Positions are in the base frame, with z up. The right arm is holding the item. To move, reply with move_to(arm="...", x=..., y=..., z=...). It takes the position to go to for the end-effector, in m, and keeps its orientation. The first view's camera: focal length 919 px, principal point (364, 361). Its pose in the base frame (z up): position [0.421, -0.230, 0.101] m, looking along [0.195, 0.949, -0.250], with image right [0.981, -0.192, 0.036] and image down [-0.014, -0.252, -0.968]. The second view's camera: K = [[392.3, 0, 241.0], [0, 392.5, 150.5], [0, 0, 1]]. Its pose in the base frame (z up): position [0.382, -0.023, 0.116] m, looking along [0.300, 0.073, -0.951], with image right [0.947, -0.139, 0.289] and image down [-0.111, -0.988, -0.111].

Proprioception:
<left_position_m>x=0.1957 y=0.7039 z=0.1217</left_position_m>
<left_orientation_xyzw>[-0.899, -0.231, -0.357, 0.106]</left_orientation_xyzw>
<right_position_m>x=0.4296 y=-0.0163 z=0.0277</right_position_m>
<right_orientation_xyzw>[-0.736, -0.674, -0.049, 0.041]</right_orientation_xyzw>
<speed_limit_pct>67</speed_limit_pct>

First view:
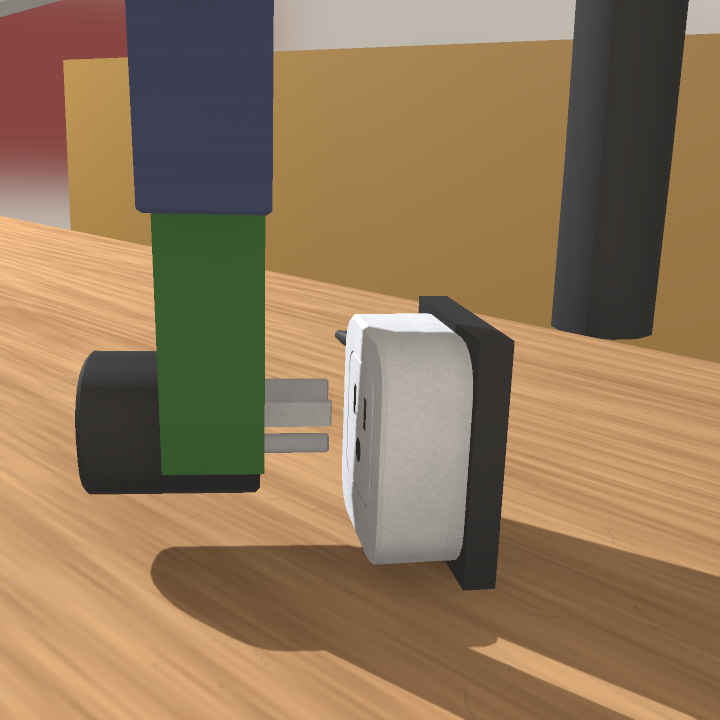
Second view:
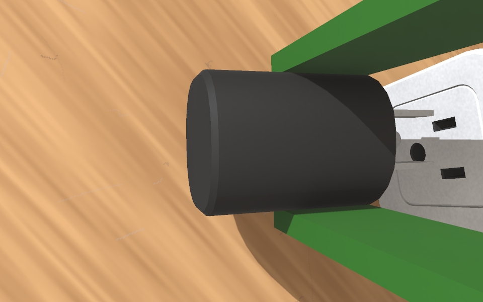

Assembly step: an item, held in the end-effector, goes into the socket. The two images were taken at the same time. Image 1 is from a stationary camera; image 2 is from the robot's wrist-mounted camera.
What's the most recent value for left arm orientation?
[-0.899, -0.231, -0.357, 0.106]

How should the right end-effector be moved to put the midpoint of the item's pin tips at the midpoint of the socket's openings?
move_to(arm="right", x=0.4363, y=-0.0201, z=0.0274)
